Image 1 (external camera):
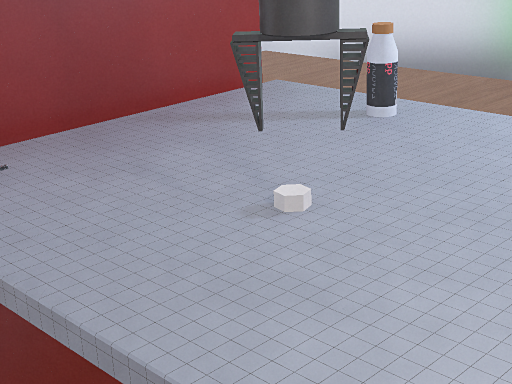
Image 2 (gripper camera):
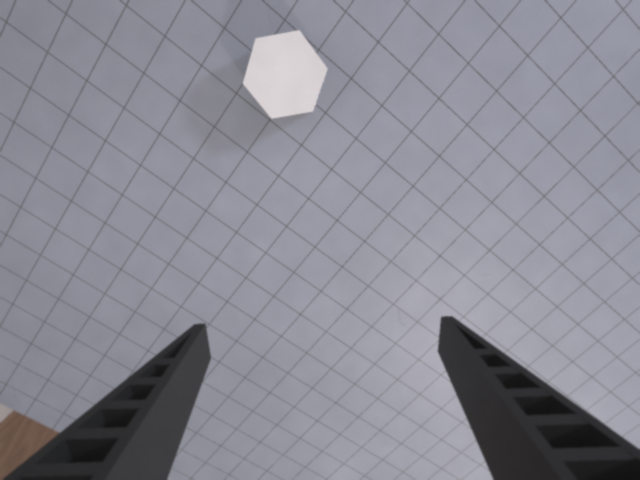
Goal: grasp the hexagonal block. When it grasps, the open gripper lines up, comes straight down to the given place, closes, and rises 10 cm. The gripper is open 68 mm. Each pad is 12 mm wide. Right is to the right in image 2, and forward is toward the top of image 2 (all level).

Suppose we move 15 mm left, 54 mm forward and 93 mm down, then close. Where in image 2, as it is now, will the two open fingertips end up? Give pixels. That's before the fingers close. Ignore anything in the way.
(221, 132) and (360, 128)

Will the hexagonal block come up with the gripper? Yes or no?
No

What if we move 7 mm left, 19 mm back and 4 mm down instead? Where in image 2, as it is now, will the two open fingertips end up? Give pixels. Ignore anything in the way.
(197, 384) and (407, 378)

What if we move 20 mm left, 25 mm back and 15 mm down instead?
(172, 375) and (363, 369)

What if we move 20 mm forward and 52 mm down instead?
(239, 224) and (403, 219)

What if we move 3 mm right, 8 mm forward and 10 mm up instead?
(205, 336) and (465, 328)

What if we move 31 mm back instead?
(218, 422) and (428, 416)

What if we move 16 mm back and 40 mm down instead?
(240, 315) and (403, 310)

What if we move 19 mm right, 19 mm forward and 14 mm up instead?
(260, 309) and (543, 300)

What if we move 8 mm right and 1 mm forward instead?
(236, 338) and (467, 331)
